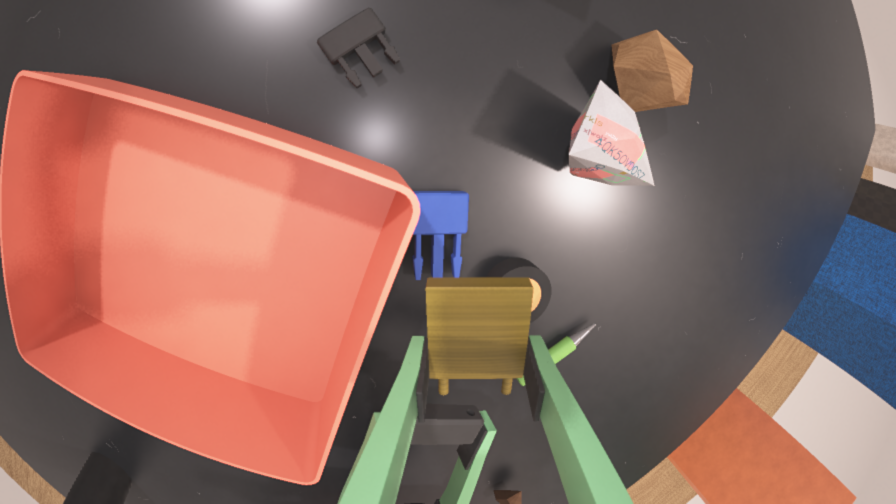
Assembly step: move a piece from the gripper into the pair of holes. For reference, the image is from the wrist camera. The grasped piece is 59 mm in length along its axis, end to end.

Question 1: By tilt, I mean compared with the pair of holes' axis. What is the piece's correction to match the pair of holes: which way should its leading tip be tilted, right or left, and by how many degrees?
Left, 17.1 degrees

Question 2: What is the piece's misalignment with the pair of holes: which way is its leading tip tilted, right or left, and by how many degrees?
Right, 17.1 degrees

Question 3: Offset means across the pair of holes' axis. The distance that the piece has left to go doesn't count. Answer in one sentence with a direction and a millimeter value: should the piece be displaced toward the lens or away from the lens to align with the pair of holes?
It should be displaced 3.2 mm away from the lens.

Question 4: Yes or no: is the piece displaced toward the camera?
Yes
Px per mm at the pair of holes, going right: 1.9
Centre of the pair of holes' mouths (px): (445, 412)
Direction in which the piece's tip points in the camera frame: [0.02, 0.93, 0.37]
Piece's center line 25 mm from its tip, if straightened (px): (495, 351)
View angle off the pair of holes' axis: 51.1°
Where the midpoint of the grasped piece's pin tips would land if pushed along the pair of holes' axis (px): (459, 422)
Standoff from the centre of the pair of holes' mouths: 21.1 mm

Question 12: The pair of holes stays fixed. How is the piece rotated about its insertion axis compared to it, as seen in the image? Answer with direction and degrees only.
clockwise 19.2 degrees

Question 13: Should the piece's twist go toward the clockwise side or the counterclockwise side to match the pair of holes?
counterclockwise

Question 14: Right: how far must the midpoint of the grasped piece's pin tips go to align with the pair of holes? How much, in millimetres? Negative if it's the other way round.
-8.7

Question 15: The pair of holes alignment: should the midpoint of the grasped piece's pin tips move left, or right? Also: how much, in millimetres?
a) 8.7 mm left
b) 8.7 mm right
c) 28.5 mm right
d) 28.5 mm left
a
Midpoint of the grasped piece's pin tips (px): (474, 392)

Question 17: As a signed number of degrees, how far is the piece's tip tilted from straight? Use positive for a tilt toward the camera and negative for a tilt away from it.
-11.2°

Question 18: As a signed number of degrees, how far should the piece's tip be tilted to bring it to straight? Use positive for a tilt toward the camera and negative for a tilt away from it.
+11.2°
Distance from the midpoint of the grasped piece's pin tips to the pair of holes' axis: 9.3 mm
